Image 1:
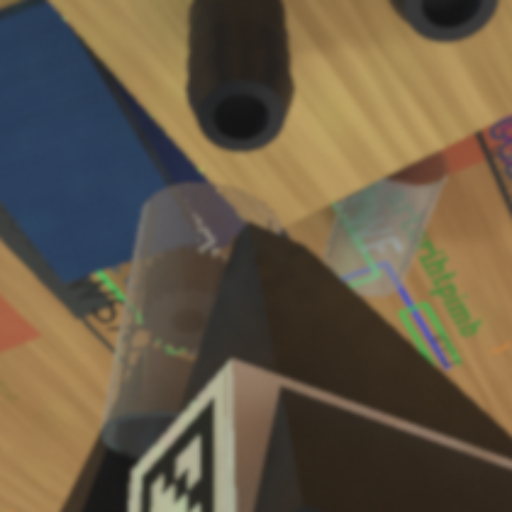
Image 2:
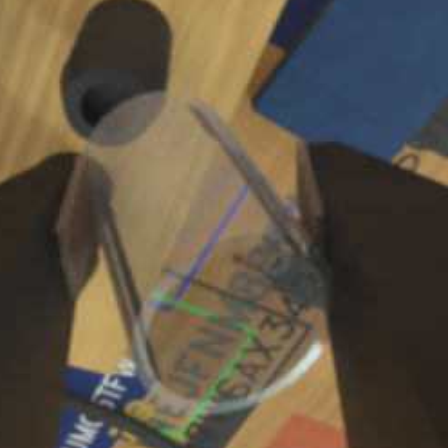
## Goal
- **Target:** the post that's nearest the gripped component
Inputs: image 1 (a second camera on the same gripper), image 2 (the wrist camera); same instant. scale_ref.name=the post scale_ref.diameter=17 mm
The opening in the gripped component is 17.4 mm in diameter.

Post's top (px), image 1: (241, 117)
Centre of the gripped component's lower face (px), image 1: (211, 222)
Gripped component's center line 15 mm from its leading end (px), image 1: (198, 314)
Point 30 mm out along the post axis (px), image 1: (247, 254)
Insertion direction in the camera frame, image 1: [-0.05, -0.68, 0.73]
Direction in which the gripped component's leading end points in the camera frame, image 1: [0.08, -0.84, 0.54]
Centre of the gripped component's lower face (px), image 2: (158, 161)
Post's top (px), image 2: (108, 108)
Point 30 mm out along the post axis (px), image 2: (76, 227)
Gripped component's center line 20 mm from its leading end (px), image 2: (200, 246)
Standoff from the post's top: 15.8 mm
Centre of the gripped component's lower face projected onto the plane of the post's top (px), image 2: (164, 107)
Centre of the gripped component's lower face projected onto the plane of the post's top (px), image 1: (211, 155)
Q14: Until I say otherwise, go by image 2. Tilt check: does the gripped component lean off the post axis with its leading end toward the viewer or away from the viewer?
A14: Away
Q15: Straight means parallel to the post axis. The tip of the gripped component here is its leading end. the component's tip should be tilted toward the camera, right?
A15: yes
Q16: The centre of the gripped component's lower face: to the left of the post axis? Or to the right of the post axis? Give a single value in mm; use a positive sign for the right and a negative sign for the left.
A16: 8.2
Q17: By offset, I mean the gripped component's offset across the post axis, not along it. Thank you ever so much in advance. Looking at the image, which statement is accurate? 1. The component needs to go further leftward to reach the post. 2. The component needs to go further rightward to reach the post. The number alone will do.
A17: 1
